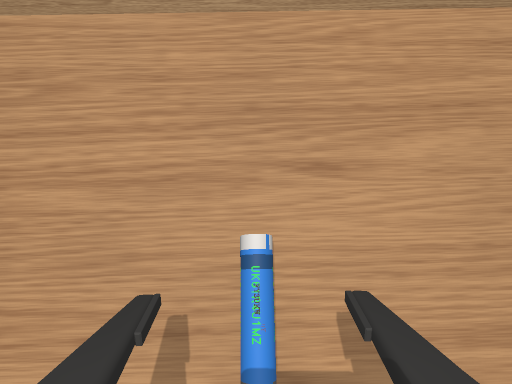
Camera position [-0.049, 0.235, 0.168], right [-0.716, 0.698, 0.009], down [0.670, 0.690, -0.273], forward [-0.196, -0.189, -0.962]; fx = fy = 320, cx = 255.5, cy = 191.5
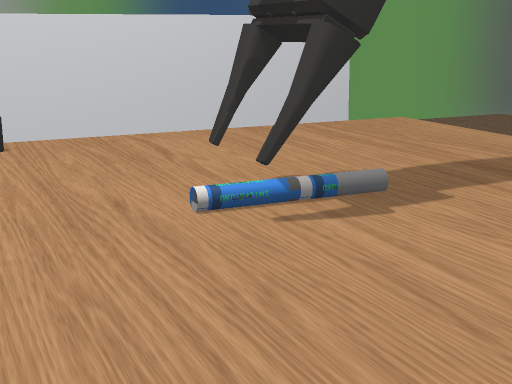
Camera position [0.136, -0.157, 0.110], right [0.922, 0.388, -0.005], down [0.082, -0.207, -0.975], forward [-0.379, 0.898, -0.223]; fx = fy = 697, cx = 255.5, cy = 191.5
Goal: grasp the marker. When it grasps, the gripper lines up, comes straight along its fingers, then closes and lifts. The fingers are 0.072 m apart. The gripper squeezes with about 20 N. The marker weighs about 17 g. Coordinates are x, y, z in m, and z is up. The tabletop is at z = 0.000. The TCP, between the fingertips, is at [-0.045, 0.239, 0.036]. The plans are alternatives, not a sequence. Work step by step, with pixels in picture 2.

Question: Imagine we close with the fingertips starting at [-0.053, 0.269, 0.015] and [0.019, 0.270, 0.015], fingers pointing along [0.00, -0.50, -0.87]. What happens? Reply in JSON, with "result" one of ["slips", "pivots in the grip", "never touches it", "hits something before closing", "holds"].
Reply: Open fingertips: [242, 175] and [345, 183]
Their height above the table: 0.015 m
Way in: clear.
The fingers overlap it by 0.003 m from their tips.
They meet a corner or a slope.
That's too steep for friction to hold.
Answer: {"result": "slips"}

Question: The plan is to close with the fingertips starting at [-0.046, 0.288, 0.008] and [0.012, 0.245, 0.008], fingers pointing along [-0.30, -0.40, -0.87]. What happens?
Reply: Open fingertips: [263, 181] and [323, 201]
Their height above the table: 0.008 m
Way in: clear.
The fingers overlap it by 0.011 m from their tips.
Width at the pads: 0.016 m
Once gripped, the pads press on it about 5° from head-on.
Weight: about 17 g
Center of mass: [293, 188]
The pads can hold that.
Answer: It's held firmly, and lifts cleanly.
